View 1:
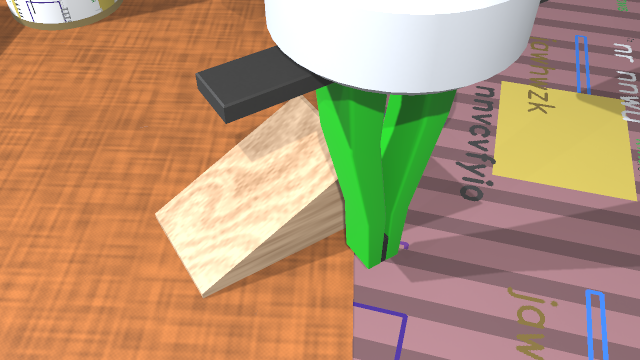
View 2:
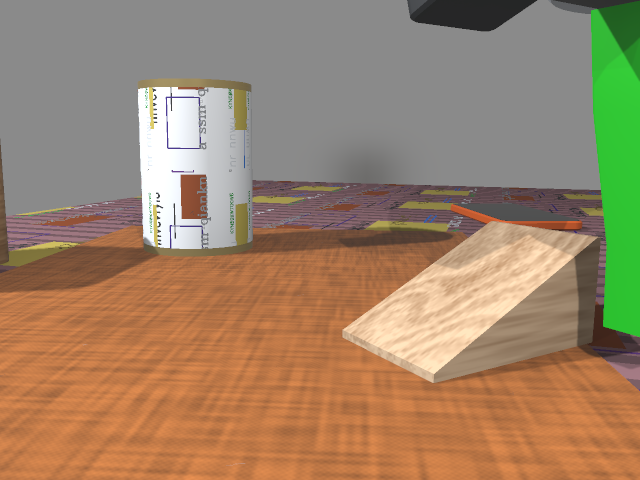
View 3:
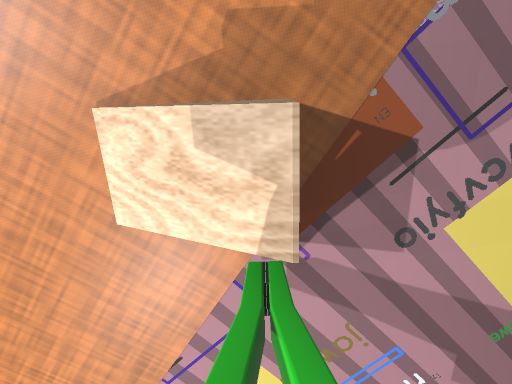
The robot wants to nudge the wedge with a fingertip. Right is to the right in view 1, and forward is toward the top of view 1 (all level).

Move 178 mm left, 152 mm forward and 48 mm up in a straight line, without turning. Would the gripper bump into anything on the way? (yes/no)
yes
